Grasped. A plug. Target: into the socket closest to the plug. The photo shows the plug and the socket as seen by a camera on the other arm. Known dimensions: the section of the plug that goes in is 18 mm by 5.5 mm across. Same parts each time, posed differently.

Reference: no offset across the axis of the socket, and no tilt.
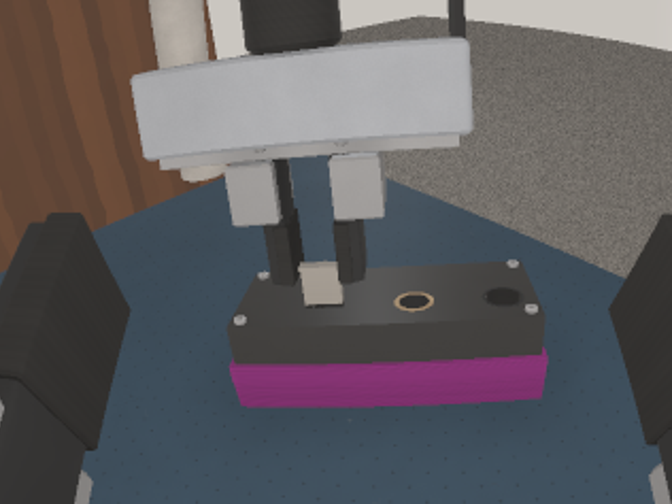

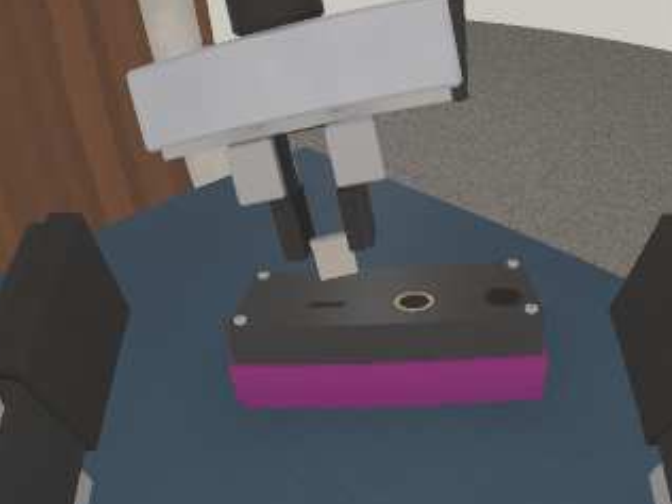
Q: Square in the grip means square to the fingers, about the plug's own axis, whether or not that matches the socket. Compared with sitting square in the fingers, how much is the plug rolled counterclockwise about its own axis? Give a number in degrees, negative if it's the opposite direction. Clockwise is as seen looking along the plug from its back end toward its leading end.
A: 9.8
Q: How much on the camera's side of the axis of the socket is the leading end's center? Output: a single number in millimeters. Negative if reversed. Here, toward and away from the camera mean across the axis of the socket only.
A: -5.2
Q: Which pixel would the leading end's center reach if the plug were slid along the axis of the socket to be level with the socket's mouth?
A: (342, 297)
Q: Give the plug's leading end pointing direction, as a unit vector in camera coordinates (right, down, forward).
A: [0.21, 0.91, 0.37]

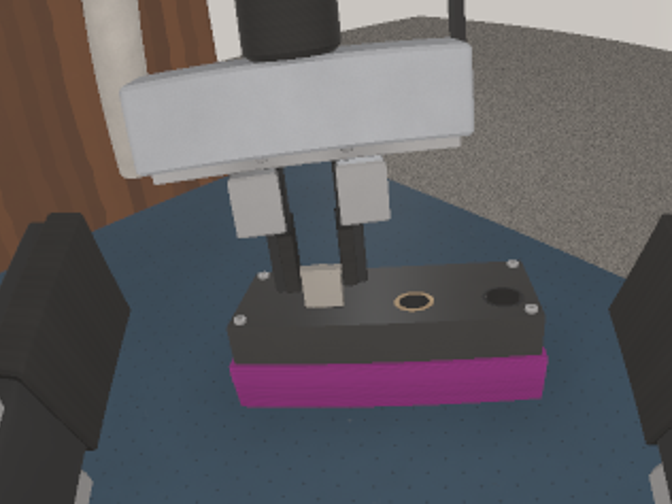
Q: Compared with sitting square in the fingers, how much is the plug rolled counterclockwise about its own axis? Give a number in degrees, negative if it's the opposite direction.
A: -9.6
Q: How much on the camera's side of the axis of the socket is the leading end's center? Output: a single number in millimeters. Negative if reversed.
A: 0.0
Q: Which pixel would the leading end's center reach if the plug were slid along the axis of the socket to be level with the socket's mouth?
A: (325, 304)
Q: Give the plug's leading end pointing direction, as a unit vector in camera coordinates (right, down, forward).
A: [0.09, 0.92, 0.39]
